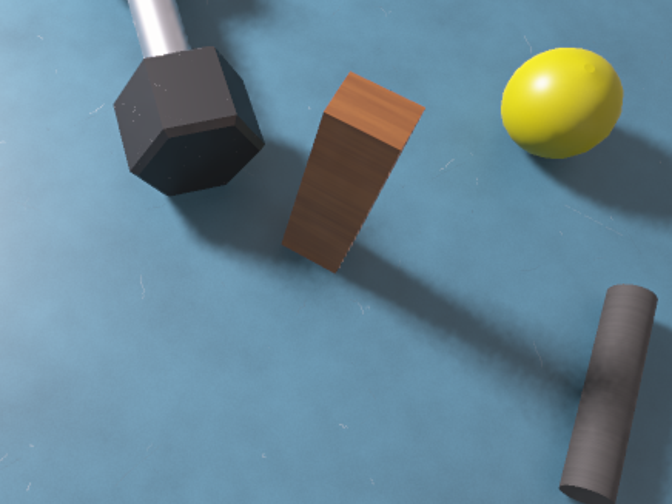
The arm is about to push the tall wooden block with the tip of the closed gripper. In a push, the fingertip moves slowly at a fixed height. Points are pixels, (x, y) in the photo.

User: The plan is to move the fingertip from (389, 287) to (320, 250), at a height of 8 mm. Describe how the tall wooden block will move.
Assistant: It slides, and turns clockwise by about 35° (seen from above).
